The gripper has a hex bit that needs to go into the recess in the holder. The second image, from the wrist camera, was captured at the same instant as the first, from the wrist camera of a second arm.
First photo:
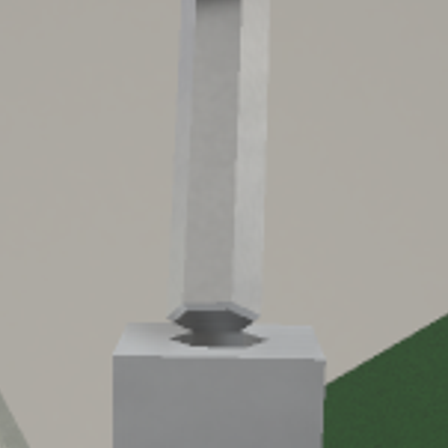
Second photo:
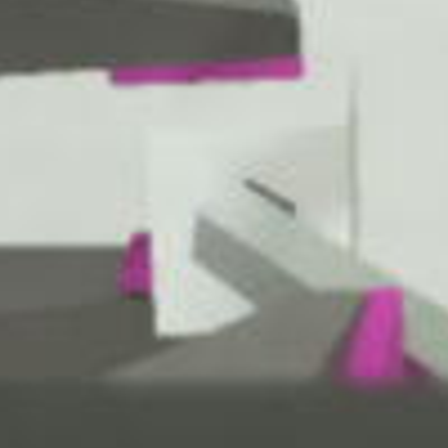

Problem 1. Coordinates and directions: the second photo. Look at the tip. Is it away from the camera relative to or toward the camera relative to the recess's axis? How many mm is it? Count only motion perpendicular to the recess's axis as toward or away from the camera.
Toward, 0.1 mm
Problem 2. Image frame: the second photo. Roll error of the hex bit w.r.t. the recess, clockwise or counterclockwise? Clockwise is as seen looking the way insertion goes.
Clockwise
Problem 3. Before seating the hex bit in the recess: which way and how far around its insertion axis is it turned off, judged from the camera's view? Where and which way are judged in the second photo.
clockwise 9°
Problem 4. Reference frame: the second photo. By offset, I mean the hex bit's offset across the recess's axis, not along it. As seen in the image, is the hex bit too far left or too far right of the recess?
Too far left
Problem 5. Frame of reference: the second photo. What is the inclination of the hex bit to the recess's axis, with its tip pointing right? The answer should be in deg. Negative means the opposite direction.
-27
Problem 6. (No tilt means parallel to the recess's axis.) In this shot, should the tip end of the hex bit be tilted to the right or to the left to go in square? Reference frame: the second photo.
It should be tilted to the right.
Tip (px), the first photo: (213, 322)
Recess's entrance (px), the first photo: (218, 339)
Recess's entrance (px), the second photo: (250, 231)
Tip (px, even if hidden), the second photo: (232, 231)
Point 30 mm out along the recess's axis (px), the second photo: (207, 384)
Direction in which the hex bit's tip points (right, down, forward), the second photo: [-0.47, -0.20, 0.86]
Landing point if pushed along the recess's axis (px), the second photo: (234, 225)
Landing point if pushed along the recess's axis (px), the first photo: (213, 341)
